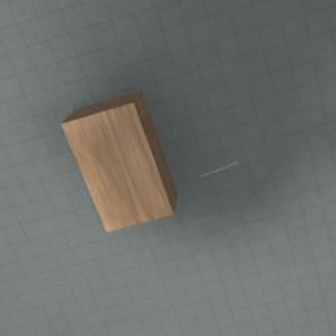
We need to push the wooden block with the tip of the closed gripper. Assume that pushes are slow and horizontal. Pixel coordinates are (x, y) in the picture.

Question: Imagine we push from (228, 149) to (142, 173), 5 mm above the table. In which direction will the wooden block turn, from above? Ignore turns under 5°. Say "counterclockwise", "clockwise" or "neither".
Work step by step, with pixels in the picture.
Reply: In the picture, it goes mostly left.
The center of mass is at (124, 161). Projected to the push's height, it's at (126, 156).
The push's line passes below the center of mass.
Pushing left, below the center of mass, turns it clockwise.
Answer: clockwise
